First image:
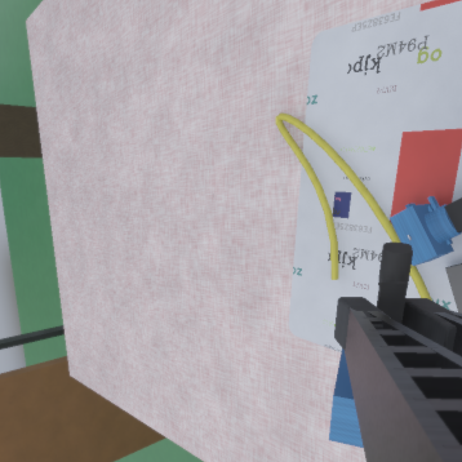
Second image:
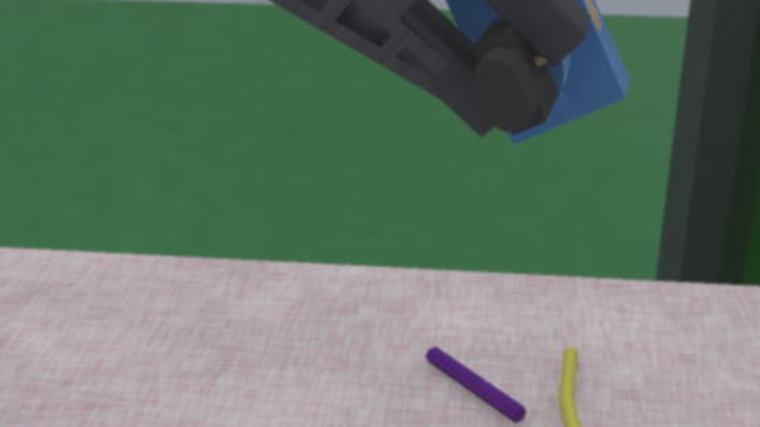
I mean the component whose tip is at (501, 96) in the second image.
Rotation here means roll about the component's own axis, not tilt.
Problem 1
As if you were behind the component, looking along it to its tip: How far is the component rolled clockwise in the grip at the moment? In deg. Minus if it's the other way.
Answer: -20.7
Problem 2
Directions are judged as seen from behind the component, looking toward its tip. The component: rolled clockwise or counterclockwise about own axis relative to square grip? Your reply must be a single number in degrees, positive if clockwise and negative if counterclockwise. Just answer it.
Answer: -20.7
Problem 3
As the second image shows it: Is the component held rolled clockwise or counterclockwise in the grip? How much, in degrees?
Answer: clockwise, 20.7°
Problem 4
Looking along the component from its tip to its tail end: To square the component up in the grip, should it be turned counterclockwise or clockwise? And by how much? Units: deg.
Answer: counterclockwise, 20.7°
